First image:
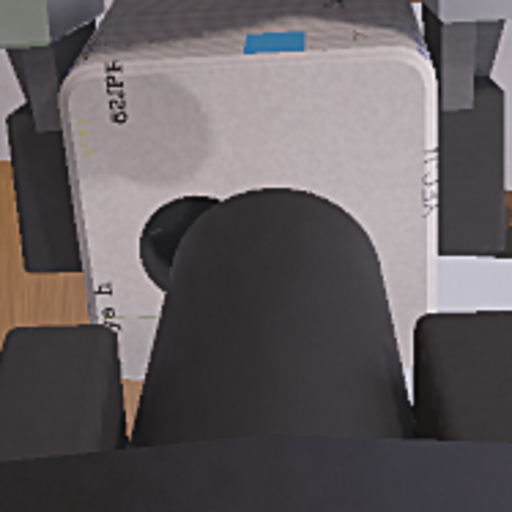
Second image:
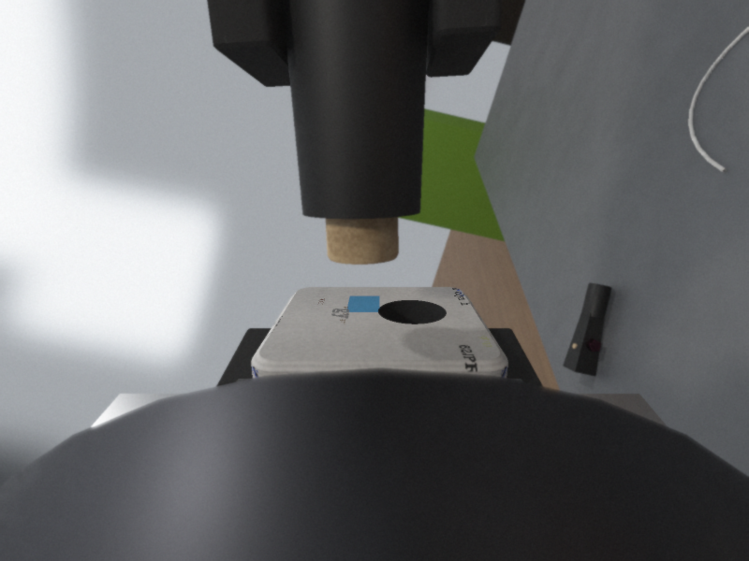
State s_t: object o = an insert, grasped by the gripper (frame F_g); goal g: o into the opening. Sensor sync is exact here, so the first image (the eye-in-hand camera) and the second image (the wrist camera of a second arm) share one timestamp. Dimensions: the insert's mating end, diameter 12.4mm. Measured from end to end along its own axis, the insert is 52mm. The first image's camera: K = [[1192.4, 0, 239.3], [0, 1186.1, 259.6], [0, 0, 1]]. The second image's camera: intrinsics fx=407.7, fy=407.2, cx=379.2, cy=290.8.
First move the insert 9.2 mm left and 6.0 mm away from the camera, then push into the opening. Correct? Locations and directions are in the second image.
No. That move goes the wrong way. Move the insert 9.2 mm right and 6.0 mm away from the camera. Then slide it straight in.

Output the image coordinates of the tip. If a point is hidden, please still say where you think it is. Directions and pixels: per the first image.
(276, 246)

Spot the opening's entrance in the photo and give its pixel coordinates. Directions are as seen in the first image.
(199, 250)

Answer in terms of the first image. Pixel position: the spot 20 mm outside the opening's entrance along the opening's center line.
(182, 338)

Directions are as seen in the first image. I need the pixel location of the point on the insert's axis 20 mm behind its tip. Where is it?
(275, 351)

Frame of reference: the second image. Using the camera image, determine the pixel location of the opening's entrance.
(412, 311)

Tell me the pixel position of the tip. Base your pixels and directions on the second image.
(363, 257)

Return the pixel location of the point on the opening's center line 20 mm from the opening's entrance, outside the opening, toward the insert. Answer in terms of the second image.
(414, 208)

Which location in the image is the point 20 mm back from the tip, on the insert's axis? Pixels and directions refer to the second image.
(359, 135)

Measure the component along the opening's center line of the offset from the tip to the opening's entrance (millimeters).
12.3

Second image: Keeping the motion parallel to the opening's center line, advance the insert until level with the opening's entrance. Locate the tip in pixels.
(363, 322)

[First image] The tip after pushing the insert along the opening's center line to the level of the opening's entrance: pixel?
(279, 199)
